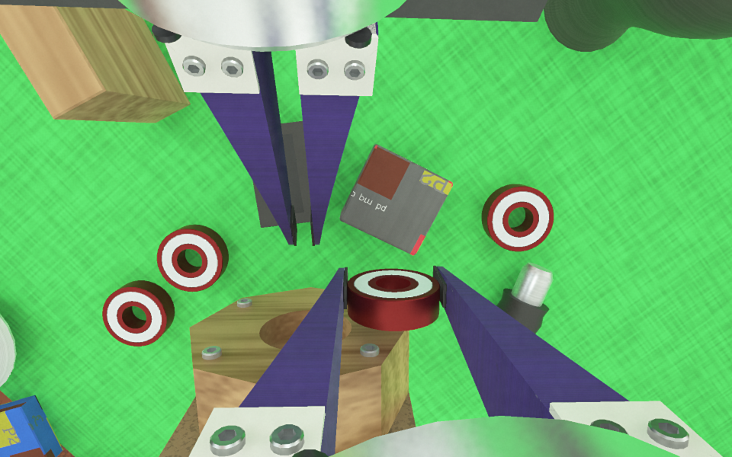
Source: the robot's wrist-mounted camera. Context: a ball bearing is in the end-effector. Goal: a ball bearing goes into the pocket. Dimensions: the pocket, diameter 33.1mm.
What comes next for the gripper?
Shift the ball bearing 31.4 mm left and 2.9 mm away from the camera. Then slide it straight in.
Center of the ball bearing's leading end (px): [392, 310]
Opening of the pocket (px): [306, 328]
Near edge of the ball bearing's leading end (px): [398, 331]
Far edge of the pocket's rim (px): [309, 310]
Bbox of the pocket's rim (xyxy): [259, 310, 351, 350]
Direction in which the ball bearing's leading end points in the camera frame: [0.01, 0.98, 0.22]
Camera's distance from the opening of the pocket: 16.4 cm
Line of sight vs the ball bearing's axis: 66°
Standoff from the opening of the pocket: 7.3 mm
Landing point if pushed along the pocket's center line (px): [392, 329]
